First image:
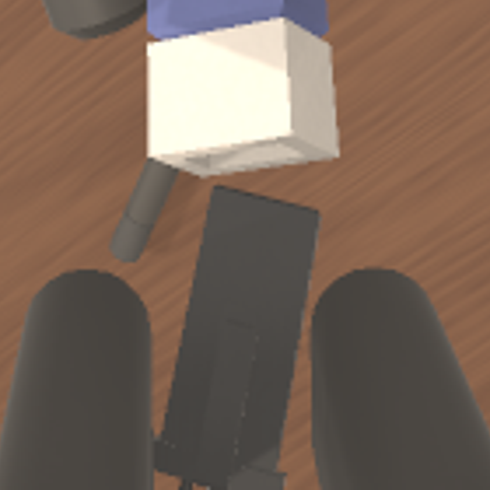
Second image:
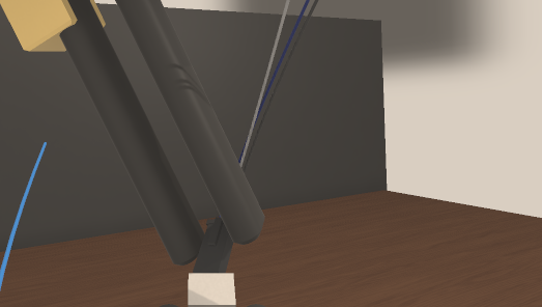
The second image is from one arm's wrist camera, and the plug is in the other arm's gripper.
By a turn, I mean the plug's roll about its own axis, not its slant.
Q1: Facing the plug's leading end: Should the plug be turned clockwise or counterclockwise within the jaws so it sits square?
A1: counterclockwise

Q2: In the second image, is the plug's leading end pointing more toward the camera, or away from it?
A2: toward

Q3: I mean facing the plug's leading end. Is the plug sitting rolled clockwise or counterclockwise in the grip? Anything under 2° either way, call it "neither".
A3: clockwise

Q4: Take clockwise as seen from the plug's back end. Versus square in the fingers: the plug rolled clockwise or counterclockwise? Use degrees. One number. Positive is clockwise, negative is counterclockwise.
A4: -7
